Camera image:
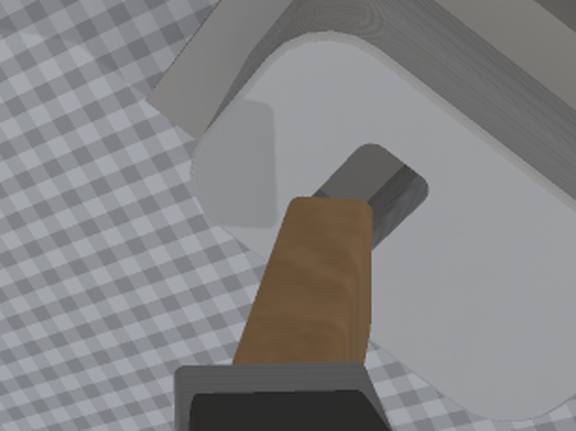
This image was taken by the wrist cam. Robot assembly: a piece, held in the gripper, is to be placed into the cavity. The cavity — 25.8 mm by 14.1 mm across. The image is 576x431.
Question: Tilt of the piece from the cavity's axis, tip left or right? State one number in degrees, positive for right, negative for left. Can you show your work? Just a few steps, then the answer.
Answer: Tip at (330, 266)
20 mm back along its center line: (310, 345)
If it were straight, that would be at (310, 345)
The difference has a component of 0.0 px left
At about 7.76 px/mm, that's 0.0 / 7.76 = 0.0 mm
Its tail end leans asin(0.0 / 20) = 0° that way
=> 0
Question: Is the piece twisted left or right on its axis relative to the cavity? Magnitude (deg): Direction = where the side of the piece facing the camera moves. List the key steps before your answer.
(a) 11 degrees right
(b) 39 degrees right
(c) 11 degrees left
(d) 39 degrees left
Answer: Across its tip, its midline runs from (295, 263) to (366, 269)
Matched to the cavity, that would run from (302, 245) to (358, 287)
So it's rolled about 39° left
=> d
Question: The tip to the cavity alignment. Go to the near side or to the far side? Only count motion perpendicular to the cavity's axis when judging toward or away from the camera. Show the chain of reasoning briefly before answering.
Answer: Tip at (330, 266), cavity at (352, 213)
Gap along the axis ≈ 25.0 mm
Pushed straight in, it lands at (351, 188)
Its miss has a component of 23.5 px to the near side
Scale that way ≈ 5.22 px/mm
Offset = 23.5 / 5.22 = 4.5 mm
=> far side
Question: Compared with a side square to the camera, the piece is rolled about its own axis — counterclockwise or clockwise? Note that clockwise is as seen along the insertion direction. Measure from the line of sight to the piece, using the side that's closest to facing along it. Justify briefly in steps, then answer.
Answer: Across its tip, its midline runs from (295, 263) to (366, 269)
Square to the camera, that would run from (296, 257) to (366, 275)
So it's rolled about 13° counterclockwise
=> counterclockwise
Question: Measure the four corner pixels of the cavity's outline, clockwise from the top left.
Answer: (369, 136), (437, 188), (336, 284), (273, 236)
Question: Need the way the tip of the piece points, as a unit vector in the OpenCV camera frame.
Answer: [0.29, -0.46, 0.84]
